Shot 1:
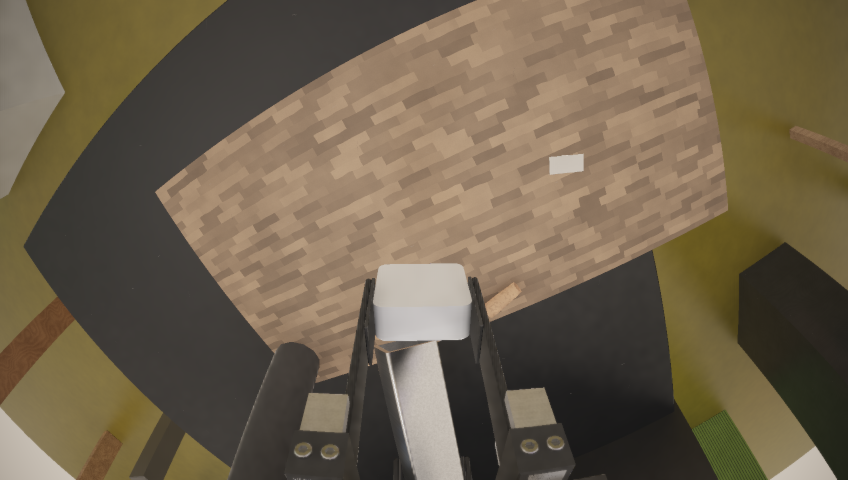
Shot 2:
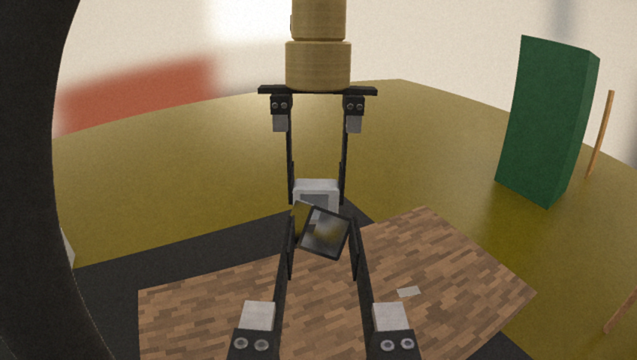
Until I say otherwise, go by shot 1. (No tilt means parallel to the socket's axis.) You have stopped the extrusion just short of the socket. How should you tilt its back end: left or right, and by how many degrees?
Left, 10°
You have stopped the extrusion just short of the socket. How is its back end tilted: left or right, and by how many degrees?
Right, 10°
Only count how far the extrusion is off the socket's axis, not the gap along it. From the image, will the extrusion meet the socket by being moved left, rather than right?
No
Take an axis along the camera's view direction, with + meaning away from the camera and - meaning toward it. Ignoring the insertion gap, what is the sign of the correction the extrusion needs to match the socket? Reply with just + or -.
-
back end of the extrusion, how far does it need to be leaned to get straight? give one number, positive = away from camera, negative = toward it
+27°
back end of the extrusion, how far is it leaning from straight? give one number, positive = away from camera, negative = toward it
-27°
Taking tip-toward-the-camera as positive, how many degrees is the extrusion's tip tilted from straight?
-27 degrees
